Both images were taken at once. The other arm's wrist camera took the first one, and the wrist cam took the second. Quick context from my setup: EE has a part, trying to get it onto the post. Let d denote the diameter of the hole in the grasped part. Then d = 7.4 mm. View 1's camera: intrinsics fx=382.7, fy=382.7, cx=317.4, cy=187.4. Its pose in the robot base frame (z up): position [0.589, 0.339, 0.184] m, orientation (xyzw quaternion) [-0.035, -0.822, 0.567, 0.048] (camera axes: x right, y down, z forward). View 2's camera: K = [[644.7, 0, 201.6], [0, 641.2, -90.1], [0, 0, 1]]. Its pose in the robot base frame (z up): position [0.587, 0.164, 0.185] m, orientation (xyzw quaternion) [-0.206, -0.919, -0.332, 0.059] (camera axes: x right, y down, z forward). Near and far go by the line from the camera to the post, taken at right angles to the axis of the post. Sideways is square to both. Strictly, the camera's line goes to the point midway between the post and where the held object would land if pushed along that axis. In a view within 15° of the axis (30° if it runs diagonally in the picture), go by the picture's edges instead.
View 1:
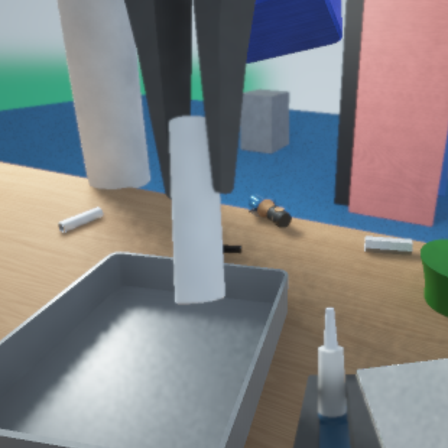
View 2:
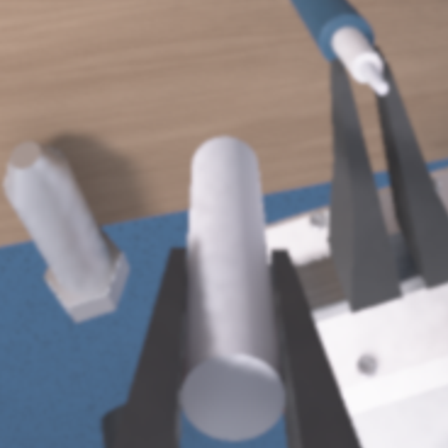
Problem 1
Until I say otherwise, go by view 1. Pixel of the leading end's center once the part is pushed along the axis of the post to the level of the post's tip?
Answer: [200, 313]
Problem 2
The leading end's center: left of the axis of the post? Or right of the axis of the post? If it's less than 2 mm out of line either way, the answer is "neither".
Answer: Left
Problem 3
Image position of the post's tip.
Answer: [329, 308]
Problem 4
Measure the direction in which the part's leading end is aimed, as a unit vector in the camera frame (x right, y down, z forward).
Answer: [0.09, 0.99, -0.14]
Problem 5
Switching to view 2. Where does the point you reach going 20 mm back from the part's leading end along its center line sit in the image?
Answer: [228, 249]
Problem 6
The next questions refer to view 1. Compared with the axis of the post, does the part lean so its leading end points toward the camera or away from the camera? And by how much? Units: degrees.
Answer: 0 deg
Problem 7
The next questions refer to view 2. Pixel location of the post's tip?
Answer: [382, 89]
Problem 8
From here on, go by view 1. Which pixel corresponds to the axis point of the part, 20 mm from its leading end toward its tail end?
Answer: [196, 212]
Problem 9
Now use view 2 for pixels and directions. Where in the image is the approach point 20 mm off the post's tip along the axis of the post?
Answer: [427, 150]
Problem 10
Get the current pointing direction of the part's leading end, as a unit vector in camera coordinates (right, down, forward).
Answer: [0.01, -0.20, 0.98]
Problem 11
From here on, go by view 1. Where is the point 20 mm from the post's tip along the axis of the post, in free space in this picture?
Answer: [327, 223]
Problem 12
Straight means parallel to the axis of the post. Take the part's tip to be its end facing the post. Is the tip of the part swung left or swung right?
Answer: It's swung right.
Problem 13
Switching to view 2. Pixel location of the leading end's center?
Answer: [225, 165]
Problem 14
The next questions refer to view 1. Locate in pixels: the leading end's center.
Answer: [200, 300]
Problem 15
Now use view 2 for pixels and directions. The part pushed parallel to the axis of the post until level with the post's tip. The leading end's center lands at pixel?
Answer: [223, 156]
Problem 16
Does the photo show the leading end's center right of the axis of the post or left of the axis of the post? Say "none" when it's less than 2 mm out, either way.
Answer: Left
